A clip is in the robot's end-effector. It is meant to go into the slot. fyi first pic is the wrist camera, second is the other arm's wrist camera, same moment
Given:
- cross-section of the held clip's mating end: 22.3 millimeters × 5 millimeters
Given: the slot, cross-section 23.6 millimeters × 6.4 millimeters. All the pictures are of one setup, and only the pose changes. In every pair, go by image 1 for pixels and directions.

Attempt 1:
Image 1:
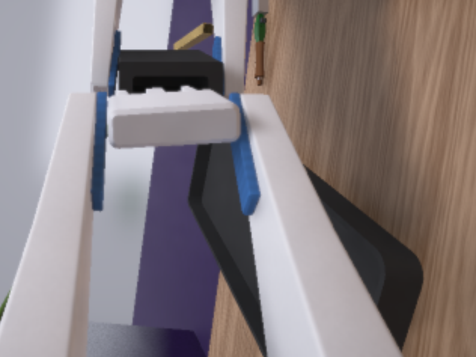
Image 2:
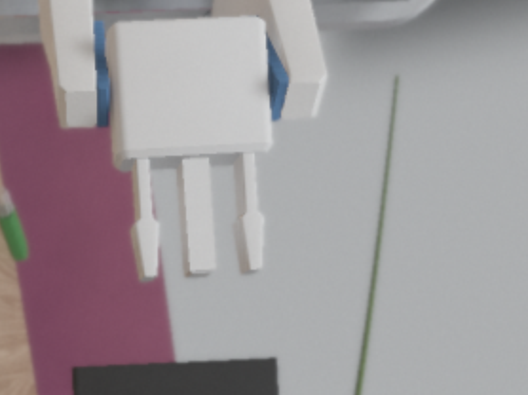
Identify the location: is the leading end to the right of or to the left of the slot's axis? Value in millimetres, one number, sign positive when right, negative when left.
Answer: -6.1

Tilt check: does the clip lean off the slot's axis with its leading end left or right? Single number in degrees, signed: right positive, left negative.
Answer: -2

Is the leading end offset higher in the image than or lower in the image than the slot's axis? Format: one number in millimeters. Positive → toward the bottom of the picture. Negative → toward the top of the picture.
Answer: 0.6

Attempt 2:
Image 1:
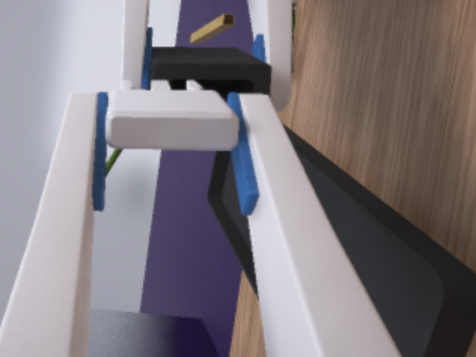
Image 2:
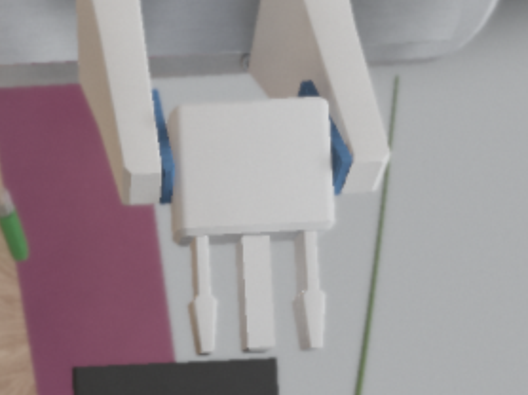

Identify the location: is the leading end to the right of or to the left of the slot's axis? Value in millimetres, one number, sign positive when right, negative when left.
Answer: -15.0

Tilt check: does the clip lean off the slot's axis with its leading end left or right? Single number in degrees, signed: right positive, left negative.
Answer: 0

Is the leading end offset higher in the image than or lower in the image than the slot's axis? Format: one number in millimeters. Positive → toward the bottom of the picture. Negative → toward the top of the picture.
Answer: -0.6

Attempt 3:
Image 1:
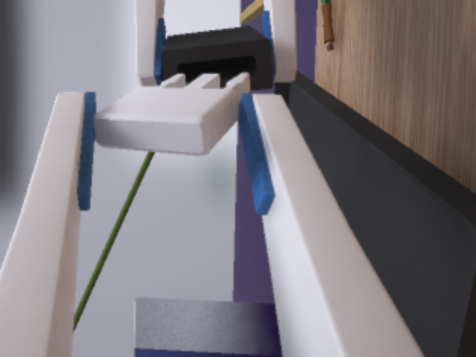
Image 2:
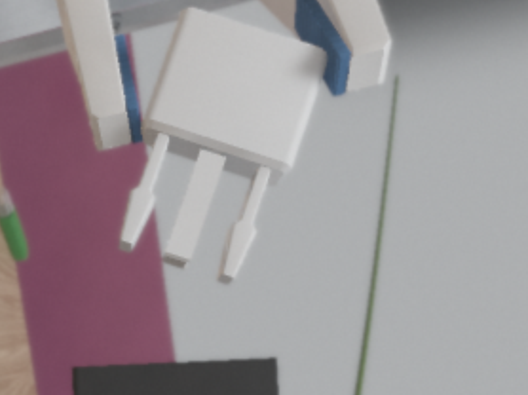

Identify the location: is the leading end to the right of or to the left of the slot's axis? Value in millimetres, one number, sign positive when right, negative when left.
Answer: -1.9

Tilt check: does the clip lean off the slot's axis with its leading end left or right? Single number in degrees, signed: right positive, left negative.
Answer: 21

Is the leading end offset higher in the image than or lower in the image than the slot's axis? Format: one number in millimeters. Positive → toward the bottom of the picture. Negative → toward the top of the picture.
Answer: 0.4
